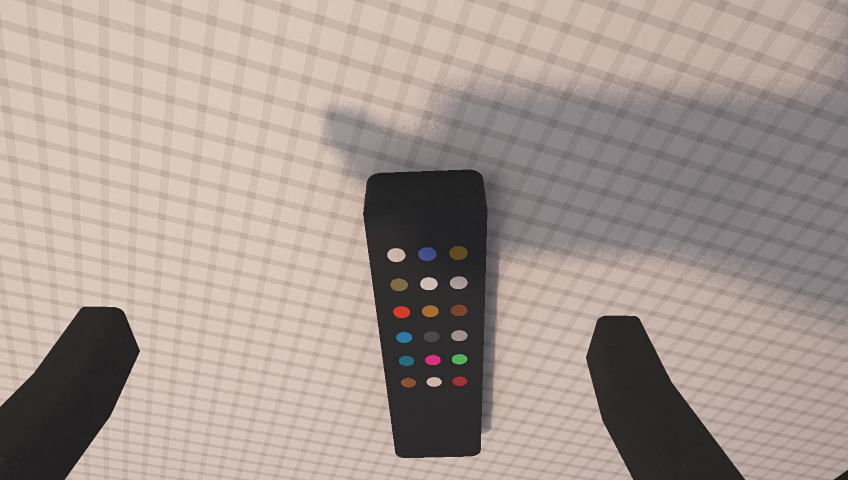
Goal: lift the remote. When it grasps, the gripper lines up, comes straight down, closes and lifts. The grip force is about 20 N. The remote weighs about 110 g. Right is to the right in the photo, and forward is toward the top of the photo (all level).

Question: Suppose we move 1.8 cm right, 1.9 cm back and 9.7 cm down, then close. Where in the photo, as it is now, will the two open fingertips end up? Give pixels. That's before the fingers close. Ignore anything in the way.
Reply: [298, 159] and [576, 166]

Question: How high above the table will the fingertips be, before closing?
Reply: 1.2 cm

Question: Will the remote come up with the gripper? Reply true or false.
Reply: false
